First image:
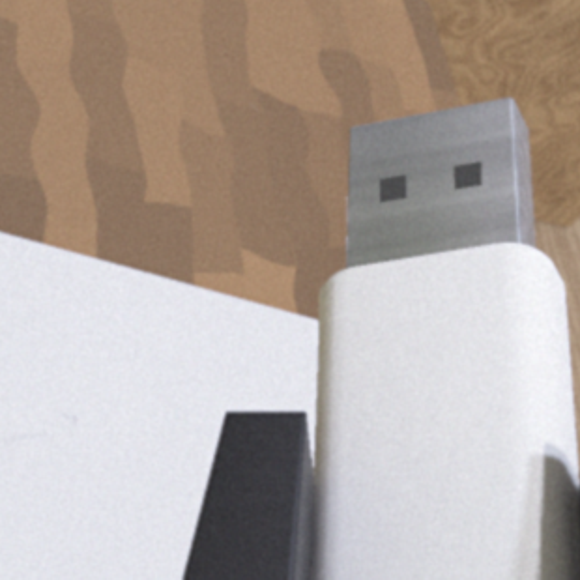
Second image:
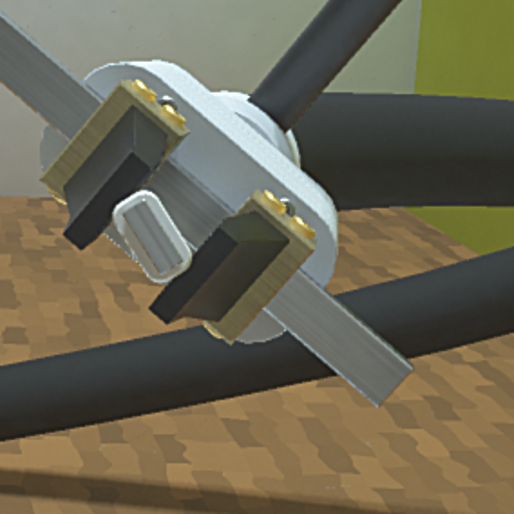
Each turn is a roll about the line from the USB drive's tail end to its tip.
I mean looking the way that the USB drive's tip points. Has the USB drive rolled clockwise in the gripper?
No
